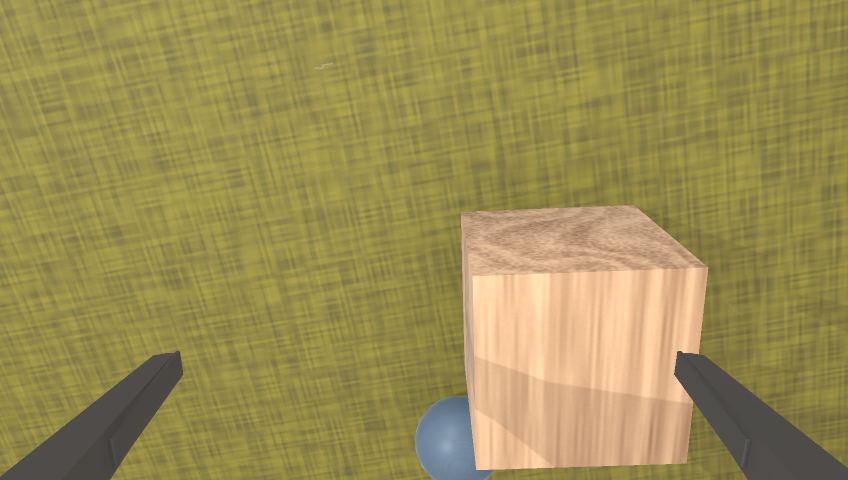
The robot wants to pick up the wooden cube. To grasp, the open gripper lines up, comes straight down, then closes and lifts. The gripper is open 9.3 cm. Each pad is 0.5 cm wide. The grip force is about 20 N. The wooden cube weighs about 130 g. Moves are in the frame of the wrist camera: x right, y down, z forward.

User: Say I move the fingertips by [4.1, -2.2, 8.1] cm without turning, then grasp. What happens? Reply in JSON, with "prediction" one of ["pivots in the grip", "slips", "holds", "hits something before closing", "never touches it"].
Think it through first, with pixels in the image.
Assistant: Open fingertips: [410, 242] and [701, 242]
Their height above the table: 2.1 cm
Way in: clear.
The fingers overlap it by 4.0 cm from their tips.
Width at the pads: 5.9 cm
Once gripped, the pads press on it head-on.
Weight: about 130 g
Center of mass: [562, 325], 2.5 cm horizontally from the middle of where it's gripped
The pads can hold that.
Answer: {"prediction": "holds"}
